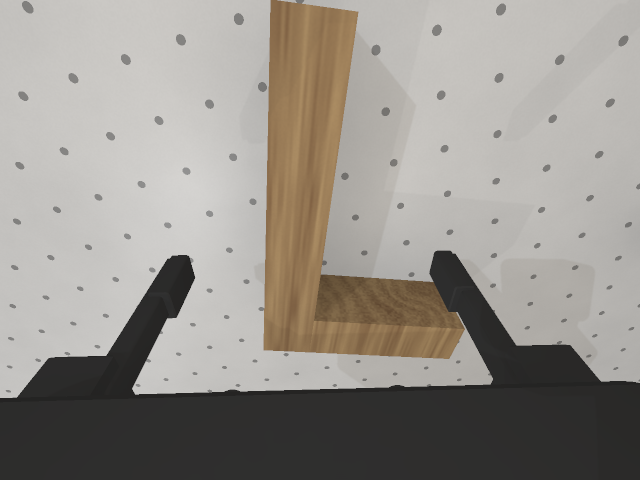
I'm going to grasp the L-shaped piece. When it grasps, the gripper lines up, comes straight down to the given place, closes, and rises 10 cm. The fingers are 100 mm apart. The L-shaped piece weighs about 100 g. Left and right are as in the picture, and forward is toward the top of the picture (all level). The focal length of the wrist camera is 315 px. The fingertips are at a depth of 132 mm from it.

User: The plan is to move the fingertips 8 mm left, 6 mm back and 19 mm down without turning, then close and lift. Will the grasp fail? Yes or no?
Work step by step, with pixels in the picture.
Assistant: Open fingertips: (191, 252) and (400, 248)
Their height above the table: 13 mm
Way in: clear.
The fingers overlap it by 21 mm from their tips.
Width at the pads: 24 mm
Once gripped, the pads press on it about 5° from head-on.
Weight: about 100 g
Center of mass: (330, 253), 17 mm horizontally from the middle of where it's gripped
The pads can hold that.
Answer: No

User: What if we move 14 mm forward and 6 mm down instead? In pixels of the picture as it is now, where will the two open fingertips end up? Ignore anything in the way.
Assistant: (189, 230) and (432, 226)
